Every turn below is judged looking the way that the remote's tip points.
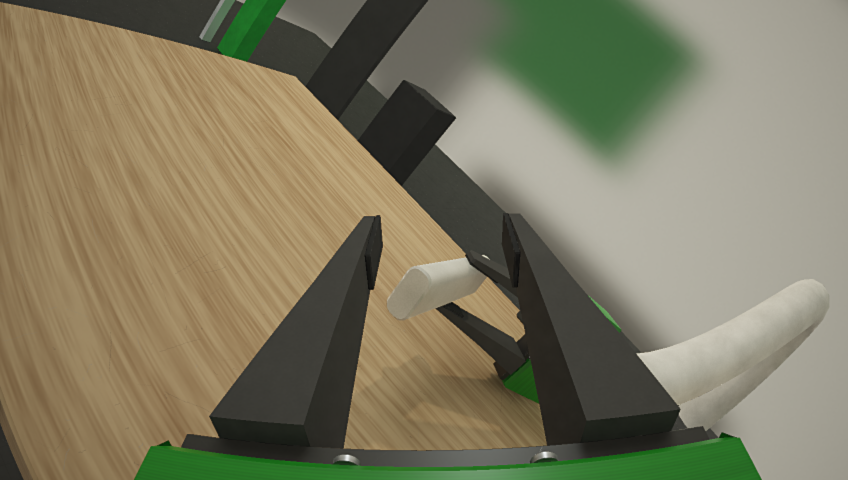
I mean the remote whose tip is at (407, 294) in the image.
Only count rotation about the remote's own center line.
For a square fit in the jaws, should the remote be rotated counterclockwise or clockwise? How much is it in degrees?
counterclockwise, 6°

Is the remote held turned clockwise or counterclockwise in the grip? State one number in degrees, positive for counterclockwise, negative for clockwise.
-6
